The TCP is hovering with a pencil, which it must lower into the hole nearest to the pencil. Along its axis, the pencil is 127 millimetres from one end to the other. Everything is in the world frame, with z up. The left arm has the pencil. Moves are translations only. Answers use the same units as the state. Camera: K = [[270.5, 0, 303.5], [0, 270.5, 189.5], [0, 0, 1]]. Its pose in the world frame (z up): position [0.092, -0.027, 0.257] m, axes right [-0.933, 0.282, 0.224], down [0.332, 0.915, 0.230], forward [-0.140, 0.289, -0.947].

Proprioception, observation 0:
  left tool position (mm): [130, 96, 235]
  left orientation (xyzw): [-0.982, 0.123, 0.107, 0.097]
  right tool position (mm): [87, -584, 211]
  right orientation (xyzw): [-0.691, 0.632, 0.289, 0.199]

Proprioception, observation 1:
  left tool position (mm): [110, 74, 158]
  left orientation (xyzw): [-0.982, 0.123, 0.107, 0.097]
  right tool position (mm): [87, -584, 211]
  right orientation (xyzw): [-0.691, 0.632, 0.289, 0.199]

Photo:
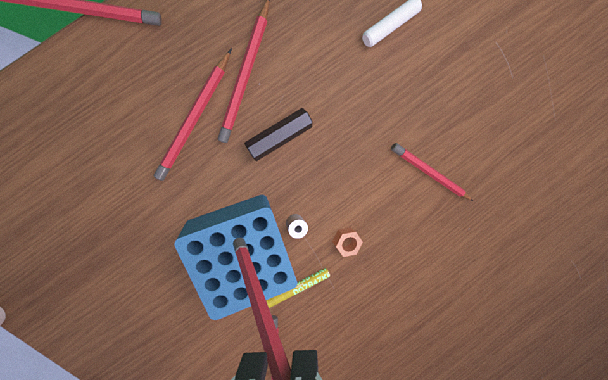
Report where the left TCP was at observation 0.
[130, 96, 235]

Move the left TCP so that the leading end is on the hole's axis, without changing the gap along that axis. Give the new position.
[110, 75, 158]

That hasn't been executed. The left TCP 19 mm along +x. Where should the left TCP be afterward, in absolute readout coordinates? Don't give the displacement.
[129, 74, 158]

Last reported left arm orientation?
[-0.982, 0.123, 0.107, 0.097]
